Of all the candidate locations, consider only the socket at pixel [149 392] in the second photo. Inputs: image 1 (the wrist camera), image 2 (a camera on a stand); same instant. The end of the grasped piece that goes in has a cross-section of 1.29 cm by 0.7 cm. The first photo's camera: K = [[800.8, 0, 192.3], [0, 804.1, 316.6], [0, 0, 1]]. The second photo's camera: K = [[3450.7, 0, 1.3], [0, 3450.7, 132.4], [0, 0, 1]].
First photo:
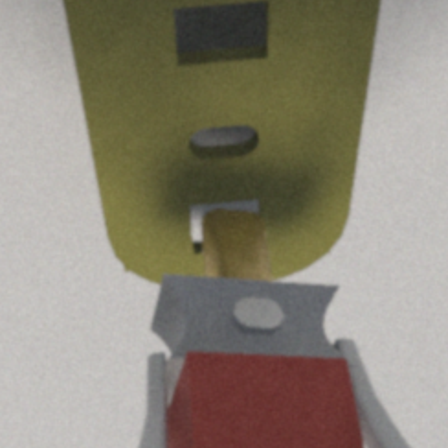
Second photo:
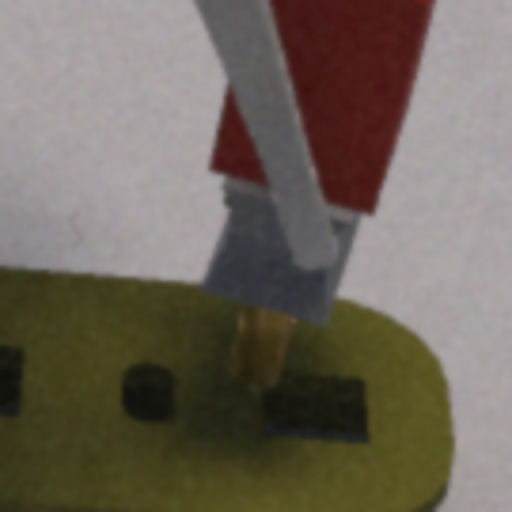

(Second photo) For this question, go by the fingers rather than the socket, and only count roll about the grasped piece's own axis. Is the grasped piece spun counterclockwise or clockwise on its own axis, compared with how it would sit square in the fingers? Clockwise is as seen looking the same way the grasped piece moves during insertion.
Clockwise

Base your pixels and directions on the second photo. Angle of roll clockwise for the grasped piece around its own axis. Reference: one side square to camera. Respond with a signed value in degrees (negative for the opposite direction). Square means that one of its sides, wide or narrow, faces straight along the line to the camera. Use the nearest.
4

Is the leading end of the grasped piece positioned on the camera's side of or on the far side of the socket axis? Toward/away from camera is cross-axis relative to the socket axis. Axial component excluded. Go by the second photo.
Far side

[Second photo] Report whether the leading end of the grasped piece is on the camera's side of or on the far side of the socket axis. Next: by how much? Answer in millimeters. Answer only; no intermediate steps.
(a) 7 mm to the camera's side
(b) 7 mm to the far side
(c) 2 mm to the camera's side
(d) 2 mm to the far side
d

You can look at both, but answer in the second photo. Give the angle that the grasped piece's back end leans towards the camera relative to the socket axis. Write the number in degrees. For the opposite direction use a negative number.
1

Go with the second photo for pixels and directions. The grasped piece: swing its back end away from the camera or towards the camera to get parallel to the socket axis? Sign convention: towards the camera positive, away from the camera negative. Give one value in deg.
-1

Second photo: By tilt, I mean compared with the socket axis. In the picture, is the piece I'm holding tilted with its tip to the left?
Yes

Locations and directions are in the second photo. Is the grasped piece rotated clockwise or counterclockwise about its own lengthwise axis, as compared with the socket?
Clockwise

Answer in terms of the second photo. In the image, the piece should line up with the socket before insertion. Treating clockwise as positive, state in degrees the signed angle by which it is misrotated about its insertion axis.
+13°
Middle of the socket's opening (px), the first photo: (224, 142)
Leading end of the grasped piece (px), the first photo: (232, 220)
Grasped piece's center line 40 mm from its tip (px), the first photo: (253, 396)
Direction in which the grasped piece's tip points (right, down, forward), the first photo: [-0.06, -0.82, 0.57]
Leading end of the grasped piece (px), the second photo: (257, 361)
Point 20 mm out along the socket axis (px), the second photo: (163, 278)
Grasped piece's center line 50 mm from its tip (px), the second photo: (327, 66)
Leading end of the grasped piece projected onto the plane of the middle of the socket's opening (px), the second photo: (252, 398)
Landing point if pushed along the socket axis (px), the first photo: (228, 197)

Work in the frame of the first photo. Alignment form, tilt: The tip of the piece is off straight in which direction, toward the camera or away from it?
The tip is off straight by 4° toward the camera.

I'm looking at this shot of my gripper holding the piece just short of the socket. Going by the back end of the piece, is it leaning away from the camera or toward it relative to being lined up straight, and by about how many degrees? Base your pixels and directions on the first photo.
Away from the camera, 4°
